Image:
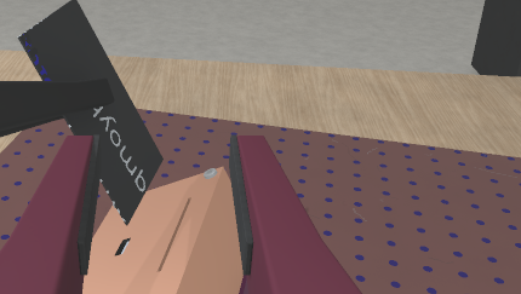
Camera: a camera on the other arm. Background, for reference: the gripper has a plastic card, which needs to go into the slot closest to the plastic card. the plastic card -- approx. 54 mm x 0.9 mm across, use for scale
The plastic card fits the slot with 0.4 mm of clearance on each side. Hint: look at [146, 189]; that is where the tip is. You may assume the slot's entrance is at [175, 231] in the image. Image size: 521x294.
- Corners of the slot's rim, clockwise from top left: [188, 198], [191, 197], [161, 270], [157, 271]
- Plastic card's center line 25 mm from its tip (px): [119, 141]
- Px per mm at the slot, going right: 2.3
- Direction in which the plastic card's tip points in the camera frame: [0.45, 0.86, 0.23]
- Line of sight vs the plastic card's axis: 69°

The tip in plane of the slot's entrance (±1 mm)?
No
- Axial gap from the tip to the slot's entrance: 21.8 mm
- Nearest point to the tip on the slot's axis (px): [153, 190]

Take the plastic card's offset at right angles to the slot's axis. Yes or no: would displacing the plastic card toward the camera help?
Yes

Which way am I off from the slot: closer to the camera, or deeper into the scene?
Deeper into the scene.

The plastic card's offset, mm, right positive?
-2.3 mm

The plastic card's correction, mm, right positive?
2.3 mm
